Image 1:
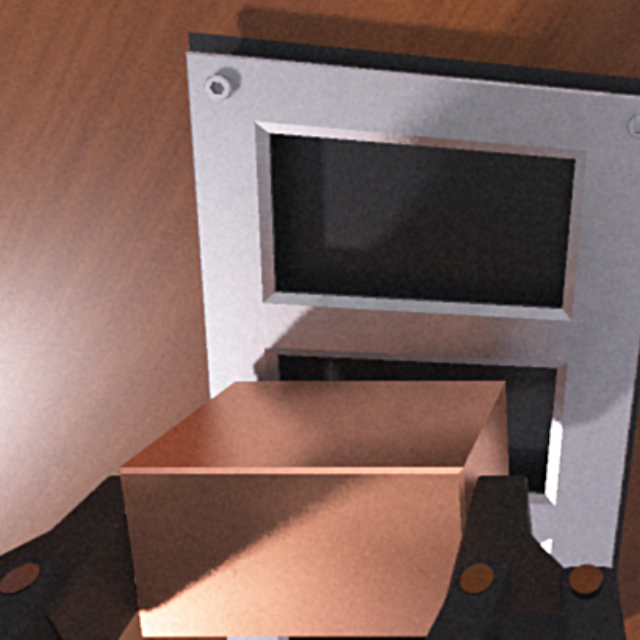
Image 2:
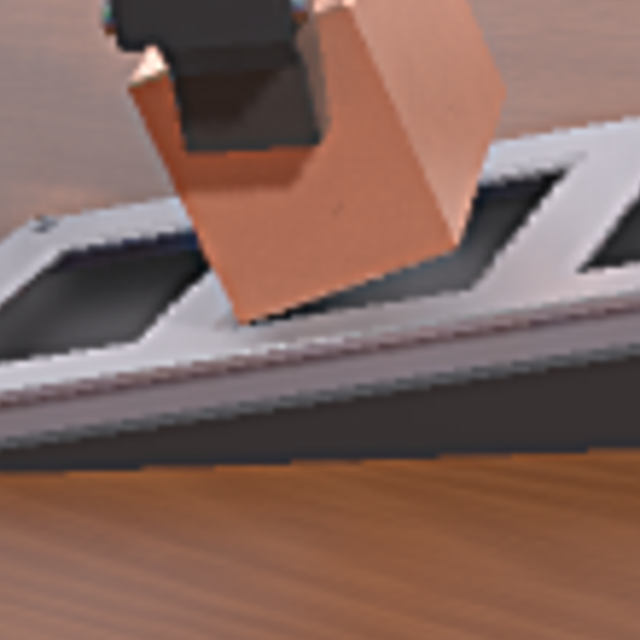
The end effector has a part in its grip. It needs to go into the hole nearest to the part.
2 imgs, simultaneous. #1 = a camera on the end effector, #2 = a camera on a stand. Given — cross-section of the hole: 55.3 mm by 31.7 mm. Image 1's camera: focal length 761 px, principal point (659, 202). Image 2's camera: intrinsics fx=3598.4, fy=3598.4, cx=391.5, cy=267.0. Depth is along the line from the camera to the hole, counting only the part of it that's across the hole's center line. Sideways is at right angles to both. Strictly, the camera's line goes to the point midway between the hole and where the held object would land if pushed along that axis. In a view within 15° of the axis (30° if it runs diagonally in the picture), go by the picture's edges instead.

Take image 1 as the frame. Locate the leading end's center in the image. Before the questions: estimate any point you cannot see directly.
(376, 449)

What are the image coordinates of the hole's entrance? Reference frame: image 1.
(418, 430)

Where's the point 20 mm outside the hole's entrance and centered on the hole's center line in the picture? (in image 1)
(397, 495)

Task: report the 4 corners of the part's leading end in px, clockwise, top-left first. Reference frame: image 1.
(240, 383), (502, 383), (507, 513), (253, 513)

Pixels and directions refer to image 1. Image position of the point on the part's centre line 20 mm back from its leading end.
(334, 506)

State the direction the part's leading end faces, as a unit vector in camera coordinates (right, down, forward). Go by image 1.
[0.00, -0.18, 0.98]

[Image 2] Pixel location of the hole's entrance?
(406, 237)

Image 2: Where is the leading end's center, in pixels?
(380, 206)

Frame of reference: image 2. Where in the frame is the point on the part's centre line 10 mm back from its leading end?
(349, 138)

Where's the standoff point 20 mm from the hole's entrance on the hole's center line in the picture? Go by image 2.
(369, 91)

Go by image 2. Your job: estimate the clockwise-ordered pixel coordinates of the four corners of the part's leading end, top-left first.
(314, 167), (504, 99), (455, 250), (246, 322)

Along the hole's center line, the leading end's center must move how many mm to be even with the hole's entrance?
6.4 mm

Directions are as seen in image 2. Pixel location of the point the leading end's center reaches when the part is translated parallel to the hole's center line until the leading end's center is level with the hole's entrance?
(392, 253)

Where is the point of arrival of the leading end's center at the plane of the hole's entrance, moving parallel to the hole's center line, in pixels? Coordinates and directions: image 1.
(383, 430)

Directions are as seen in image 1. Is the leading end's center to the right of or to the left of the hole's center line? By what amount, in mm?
6.7 mm left

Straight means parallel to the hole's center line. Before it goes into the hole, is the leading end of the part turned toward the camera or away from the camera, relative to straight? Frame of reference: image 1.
away

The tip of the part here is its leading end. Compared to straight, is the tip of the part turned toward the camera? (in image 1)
No

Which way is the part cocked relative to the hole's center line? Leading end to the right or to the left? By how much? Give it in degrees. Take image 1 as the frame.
9° right

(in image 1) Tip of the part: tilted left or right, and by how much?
Right by 9°

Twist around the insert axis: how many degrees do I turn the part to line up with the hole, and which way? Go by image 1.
6°, clockwise

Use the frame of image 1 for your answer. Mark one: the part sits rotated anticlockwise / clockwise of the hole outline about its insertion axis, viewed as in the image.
anticlockwise

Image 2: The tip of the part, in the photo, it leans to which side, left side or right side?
right

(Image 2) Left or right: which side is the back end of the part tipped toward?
Left
